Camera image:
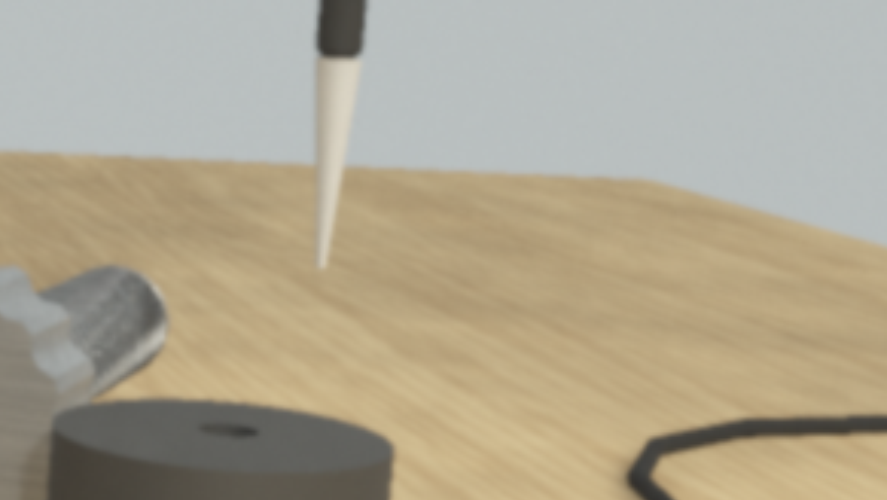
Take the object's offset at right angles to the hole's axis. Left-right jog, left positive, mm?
9.6 mm
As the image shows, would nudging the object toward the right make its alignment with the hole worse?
Yes
